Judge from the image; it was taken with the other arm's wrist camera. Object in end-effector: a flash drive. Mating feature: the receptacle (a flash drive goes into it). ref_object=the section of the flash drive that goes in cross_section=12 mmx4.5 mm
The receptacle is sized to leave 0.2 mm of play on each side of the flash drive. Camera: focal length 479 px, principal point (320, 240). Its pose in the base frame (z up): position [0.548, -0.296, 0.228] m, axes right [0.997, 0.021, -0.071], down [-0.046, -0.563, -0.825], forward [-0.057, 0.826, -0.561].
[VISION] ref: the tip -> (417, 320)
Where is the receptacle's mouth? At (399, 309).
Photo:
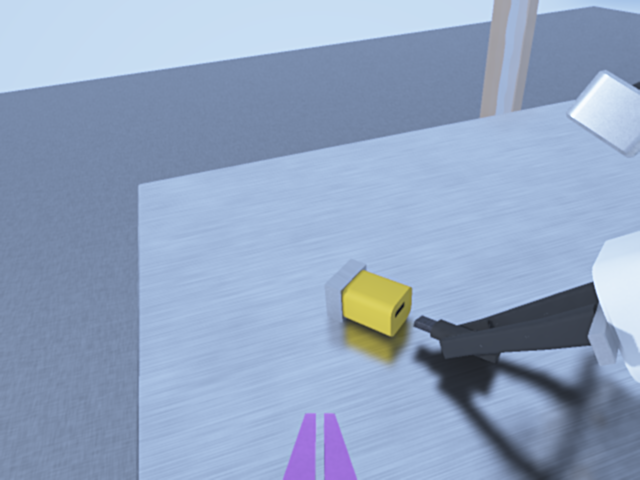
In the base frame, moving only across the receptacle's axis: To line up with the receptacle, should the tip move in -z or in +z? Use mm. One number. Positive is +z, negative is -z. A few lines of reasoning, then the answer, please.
Move down in the image ≈ -2.5 mm, along [-0.40, -0.60, -0.70]
Move away from the camera ≈ -2.6 mm, along [0.39, 0.58, -0.72]
z: -2.5 × -0.7 + -2.6 × -0.72 = 3.6 mm
Answer: 3.6
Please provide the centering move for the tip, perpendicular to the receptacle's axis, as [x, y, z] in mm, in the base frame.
[0.0, 0.0, 3.6]
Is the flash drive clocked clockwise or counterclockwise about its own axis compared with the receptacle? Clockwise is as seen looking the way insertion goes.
clockwise
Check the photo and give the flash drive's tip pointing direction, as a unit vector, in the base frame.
[-0.83, 0.56, 0.00]
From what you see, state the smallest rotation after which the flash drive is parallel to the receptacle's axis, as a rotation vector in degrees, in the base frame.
[0, 0, 0]
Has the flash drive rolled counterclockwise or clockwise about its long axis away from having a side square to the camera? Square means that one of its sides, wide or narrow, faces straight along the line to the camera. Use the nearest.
counterclockwise
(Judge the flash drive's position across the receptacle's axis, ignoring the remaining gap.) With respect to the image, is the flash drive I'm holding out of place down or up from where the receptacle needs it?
down
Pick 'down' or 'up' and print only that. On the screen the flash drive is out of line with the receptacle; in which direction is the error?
down
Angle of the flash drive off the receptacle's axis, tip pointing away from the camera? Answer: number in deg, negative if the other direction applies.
0
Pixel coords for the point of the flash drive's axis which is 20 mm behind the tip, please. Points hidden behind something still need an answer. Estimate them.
(447, 332)
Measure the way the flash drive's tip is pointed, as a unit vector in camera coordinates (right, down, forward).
[-0.81, -0.28, 0.51]
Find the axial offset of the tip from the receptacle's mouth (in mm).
12.3 mm
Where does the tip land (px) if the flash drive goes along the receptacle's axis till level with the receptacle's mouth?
(399, 313)
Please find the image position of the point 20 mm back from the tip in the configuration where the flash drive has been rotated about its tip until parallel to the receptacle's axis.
(447, 332)
